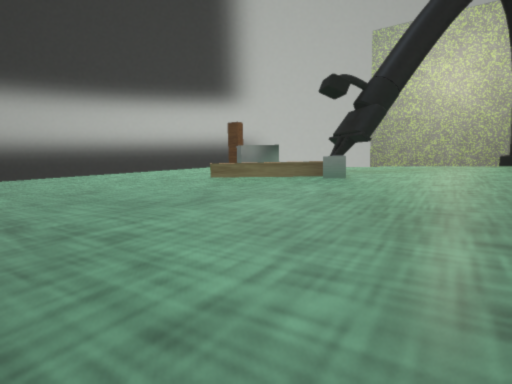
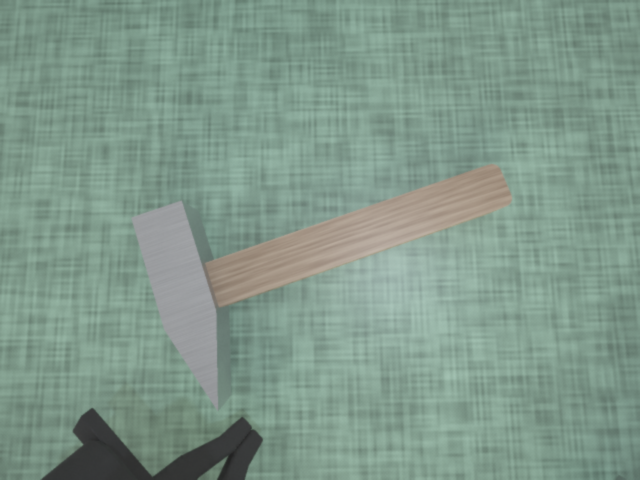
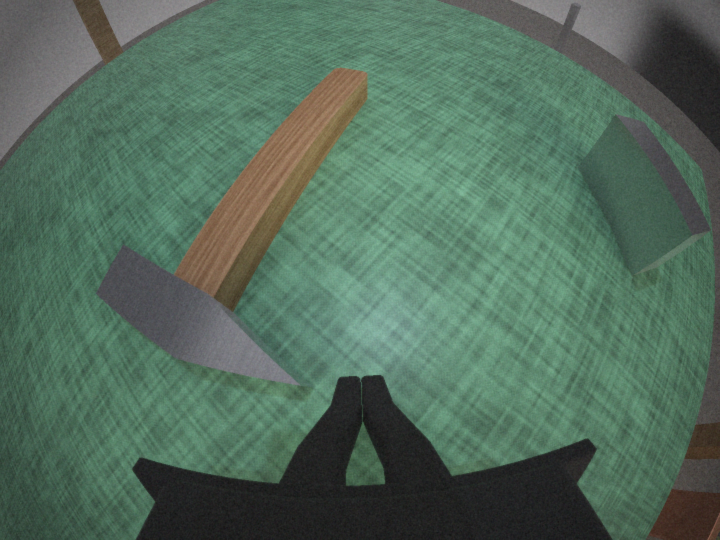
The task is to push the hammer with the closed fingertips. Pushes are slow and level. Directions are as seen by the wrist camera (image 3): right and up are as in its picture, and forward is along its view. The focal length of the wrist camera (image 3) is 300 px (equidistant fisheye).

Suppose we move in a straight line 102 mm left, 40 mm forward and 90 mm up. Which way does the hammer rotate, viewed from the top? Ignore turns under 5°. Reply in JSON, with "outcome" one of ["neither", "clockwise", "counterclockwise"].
{"outcome": "counterclockwise"}

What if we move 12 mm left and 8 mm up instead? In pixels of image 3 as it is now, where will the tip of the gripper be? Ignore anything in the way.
(330, 368)

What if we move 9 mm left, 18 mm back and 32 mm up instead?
(333, 314)
